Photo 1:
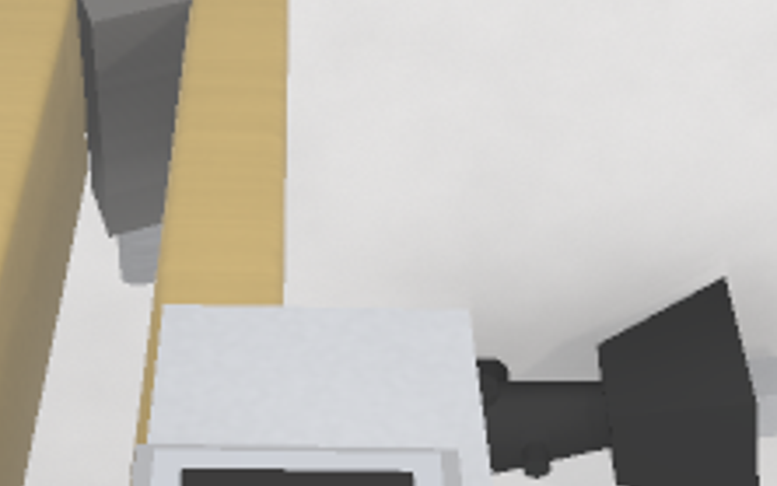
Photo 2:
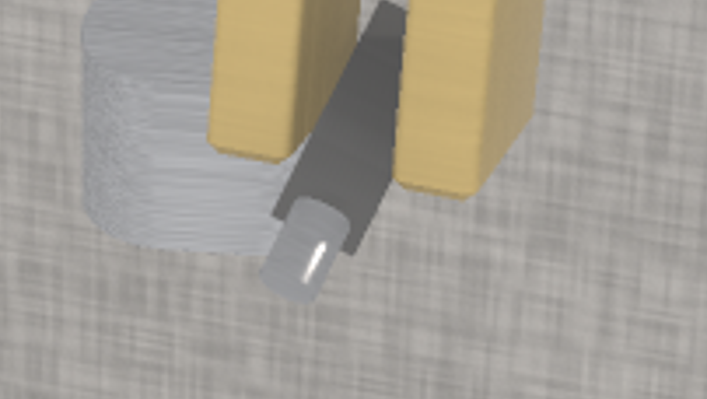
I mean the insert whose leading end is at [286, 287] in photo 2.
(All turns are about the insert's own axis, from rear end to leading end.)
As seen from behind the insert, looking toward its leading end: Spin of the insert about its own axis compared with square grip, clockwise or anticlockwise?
anticlockwise
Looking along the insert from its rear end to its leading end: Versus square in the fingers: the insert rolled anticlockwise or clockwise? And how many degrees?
21° anticlockwise
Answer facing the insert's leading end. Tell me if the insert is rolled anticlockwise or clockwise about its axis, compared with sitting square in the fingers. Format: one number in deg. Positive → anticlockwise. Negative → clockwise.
-21
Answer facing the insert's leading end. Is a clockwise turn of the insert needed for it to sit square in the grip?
no
